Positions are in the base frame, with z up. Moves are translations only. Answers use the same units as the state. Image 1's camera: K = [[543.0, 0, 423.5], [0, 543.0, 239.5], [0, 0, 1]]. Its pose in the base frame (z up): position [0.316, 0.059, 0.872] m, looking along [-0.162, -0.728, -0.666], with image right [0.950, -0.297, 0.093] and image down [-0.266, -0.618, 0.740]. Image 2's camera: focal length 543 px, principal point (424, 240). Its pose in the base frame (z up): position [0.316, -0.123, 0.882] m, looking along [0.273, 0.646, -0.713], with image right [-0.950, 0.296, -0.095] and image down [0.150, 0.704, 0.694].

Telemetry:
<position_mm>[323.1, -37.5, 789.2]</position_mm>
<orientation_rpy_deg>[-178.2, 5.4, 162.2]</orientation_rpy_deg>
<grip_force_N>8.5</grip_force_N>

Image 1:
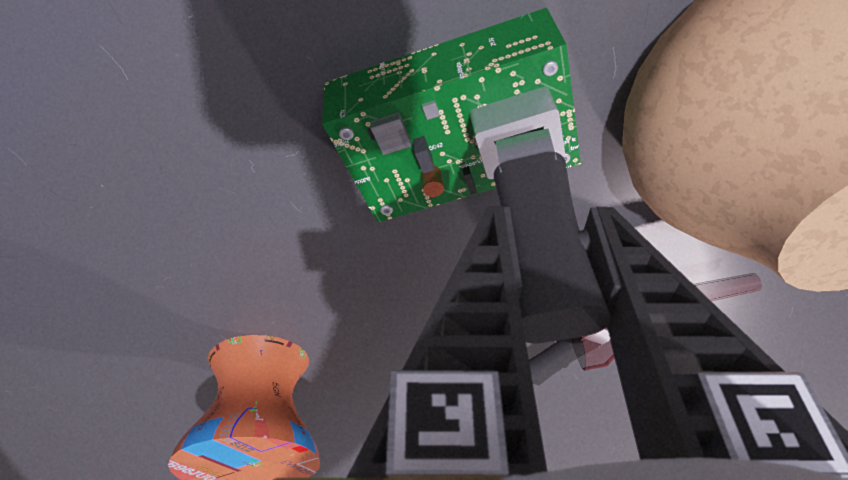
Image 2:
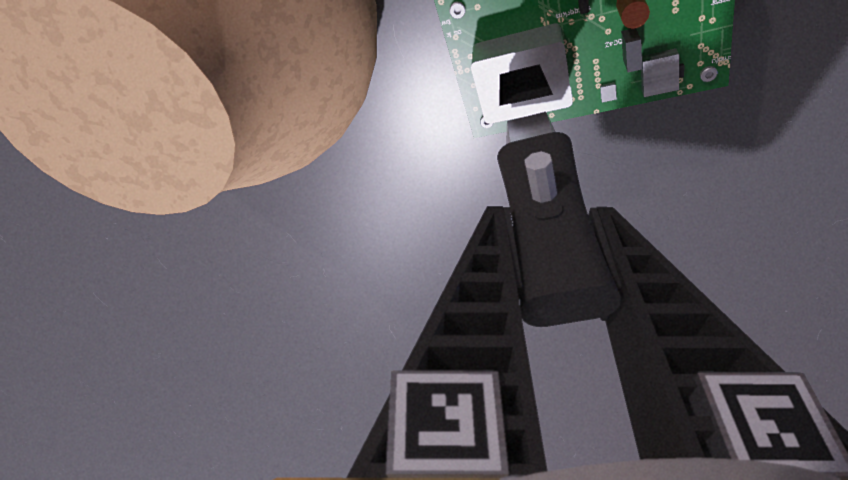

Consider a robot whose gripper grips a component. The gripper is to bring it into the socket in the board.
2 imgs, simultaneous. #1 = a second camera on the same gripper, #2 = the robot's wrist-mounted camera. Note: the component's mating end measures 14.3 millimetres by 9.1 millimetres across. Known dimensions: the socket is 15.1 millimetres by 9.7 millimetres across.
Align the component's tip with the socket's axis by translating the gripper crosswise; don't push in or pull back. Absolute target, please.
[323.1, -45.3, 789.2]
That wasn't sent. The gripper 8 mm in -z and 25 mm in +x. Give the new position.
[348.1, -37.5, 781.2]
